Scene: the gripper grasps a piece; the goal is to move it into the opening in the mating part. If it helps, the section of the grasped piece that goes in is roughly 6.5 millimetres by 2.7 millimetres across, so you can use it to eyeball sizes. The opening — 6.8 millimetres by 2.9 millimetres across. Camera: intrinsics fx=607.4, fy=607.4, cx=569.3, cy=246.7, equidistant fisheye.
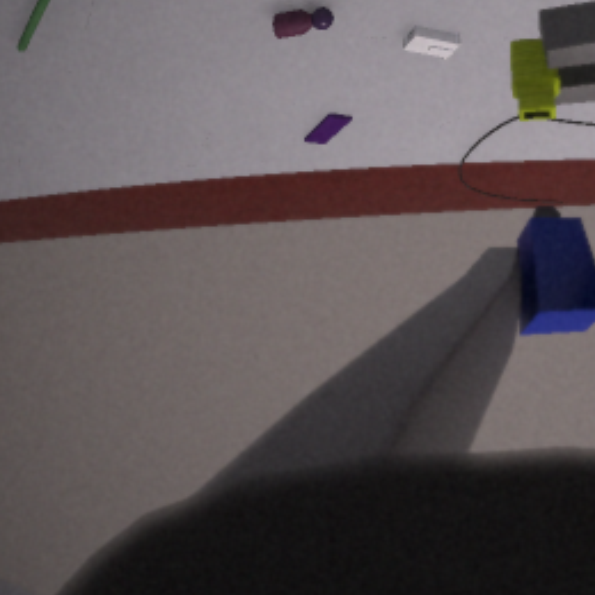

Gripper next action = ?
Tilt the piece's tail end 5 degrees left, pivoting on its tip. Turn it 19 degrees counterclockwise, as seen from its tail end. Move the piece 3.9 mm closer to the camera. Then guide it straight in.
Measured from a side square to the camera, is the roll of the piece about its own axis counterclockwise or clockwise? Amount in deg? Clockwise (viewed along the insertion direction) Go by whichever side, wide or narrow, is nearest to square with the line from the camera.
Unclear from this view: probably between 32 degrees clockwise and 4 degrees counterclockwise. I'd look again from closer, or from another side.
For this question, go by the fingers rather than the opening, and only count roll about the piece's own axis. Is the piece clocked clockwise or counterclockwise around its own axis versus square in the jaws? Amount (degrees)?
Can't tell exactly from this view: probably between 43 degrees clockwise and 8 degrees clockwise. I'd look again from closer, or from another side.
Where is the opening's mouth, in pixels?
(537, 114)
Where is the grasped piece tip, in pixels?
(544, 207)
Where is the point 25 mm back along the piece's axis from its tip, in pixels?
(561, 306)
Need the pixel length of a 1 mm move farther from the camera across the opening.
2.3
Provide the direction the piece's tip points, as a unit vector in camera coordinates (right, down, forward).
[-0.17, -0.90, 0.40]
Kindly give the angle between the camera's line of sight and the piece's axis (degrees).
63 degrees
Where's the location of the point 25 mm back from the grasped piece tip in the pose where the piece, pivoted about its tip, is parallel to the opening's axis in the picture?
(551, 308)
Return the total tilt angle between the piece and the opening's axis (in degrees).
5 degrees
